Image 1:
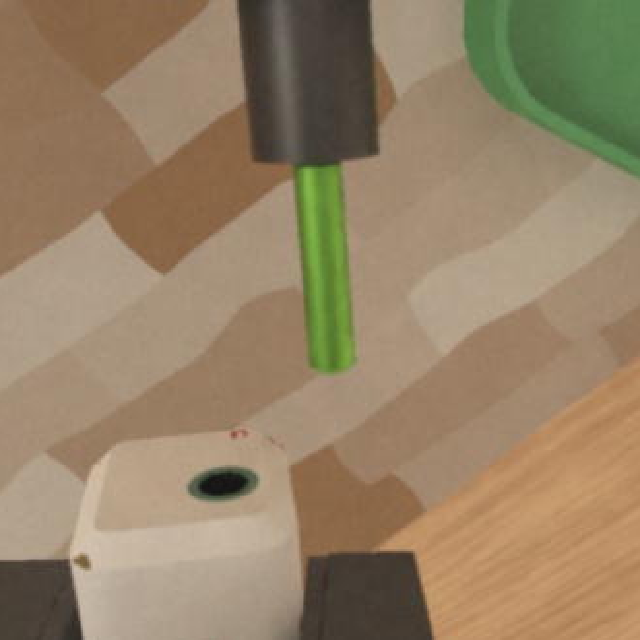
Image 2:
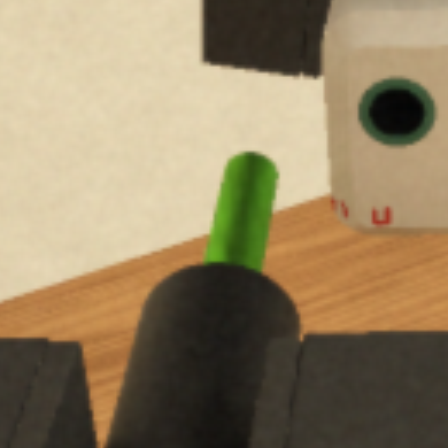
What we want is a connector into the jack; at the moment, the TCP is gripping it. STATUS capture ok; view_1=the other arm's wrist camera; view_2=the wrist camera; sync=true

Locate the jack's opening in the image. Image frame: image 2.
(397, 112)
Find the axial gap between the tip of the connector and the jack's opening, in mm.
10.3 mm
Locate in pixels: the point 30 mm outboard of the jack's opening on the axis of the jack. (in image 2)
(372, 334)
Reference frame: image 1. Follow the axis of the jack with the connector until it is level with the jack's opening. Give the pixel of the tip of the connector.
(338, 474)
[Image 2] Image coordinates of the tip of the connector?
(252, 169)
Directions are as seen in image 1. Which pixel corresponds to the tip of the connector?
(332, 369)
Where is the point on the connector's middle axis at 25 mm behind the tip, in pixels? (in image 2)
(206, 401)
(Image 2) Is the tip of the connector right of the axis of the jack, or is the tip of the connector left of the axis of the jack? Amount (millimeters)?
left, 10.1 mm
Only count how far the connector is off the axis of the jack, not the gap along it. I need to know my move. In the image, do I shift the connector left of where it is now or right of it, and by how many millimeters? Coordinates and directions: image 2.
Right of it, 10.1 mm
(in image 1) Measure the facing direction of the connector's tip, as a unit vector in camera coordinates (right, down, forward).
[0.04, 0.95, 0.30]
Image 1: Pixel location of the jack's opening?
(223, 484)
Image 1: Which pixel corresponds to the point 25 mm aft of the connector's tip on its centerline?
(309, 65)
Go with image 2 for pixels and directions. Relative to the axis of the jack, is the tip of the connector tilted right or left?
left
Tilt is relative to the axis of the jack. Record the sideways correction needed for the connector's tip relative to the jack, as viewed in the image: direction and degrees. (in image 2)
Right, 1.8°
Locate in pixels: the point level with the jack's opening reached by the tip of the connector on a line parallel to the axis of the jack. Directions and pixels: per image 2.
(269, 105)
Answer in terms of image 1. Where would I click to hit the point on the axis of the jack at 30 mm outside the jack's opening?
(187, 140)
